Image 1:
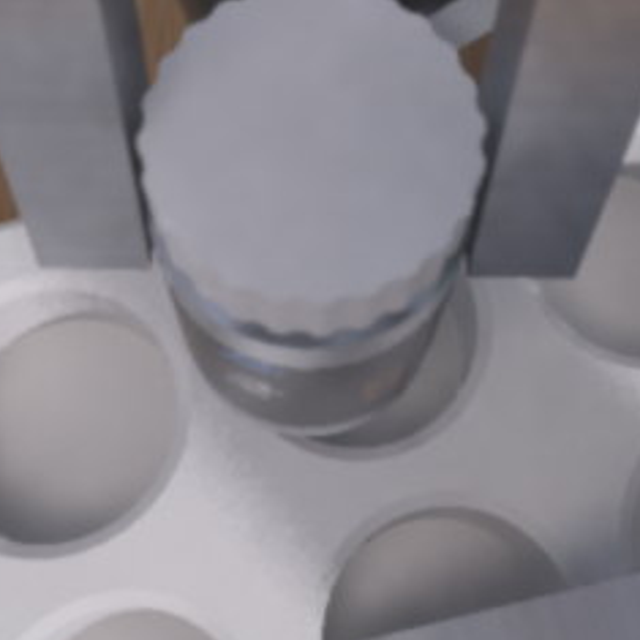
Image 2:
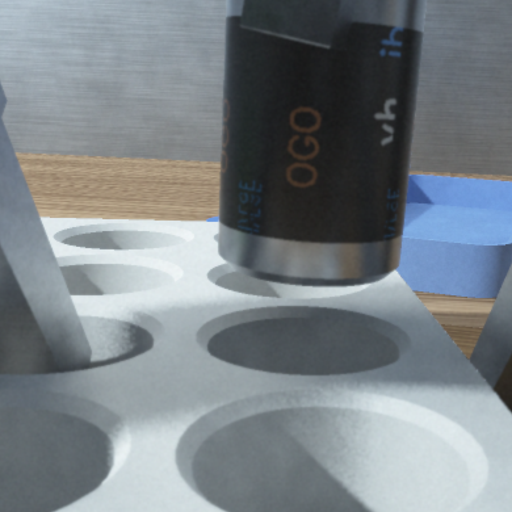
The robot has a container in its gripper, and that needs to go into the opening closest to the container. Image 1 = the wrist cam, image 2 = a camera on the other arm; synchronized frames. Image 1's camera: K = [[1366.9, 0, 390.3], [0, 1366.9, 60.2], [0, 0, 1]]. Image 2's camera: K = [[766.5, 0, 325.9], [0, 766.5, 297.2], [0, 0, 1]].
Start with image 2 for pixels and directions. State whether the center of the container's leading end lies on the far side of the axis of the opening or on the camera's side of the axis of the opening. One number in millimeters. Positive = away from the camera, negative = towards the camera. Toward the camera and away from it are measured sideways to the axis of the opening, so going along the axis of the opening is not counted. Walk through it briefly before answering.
Image 2: bottom at [308, 265], opening at [304, 336]
Image 1: bottom at [309, 311], opening at [358, 321]
Let g be the gap along the axis, d the offset away from image 2's camera, and s the offset to the right in image 2
s ≈ 0.2 mm
In image 2 it looks 13.4 mm out along the axis: 0.95 g + 0.32 d = 13.4
In image 1 it looks -6.9 mm across the axis (right is positive): -0.93 d - 0.36 s = -6.9
Solving: g = 11.6 mm, d = 7.3 mm
Answer: 7.3

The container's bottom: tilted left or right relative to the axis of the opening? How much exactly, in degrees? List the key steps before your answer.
Bottom at [308, 265]
30 mm back along its center line: [319, 102]
If it were straight, that would be at [314, 102]
The difference has a component of 4.9 px right
At about 5.59 px/mm, that's 4.9 / 5.59 = 0.9 mm
Its tail end leans asin(0.9 / 30) = 2° that way, so its bottom points left
Answer: 2° left

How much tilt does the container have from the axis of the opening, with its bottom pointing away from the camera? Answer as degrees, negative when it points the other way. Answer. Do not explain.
0
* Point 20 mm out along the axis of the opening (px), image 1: [364, 288]
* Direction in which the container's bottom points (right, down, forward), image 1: [-0.06, 0.42, 0.91]
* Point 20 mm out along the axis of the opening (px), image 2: [308, 229]
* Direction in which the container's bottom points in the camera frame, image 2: [-0.07, 0.96, 0.27]
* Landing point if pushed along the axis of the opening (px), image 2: [306, 324]
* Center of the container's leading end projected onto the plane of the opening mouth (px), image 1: [309, 328]

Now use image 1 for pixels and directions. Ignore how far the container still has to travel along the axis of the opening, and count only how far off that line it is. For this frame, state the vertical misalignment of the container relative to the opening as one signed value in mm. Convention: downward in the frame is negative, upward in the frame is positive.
-1.2 mm

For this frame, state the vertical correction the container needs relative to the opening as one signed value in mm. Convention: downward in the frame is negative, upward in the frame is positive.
+1.2 mm

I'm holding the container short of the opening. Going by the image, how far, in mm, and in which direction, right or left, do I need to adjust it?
7.2 mm, right
